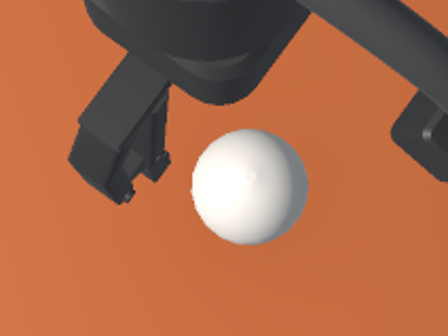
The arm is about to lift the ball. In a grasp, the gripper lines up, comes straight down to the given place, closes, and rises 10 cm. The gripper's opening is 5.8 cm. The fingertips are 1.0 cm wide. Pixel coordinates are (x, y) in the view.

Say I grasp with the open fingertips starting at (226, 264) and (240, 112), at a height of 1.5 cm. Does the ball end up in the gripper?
Yes.
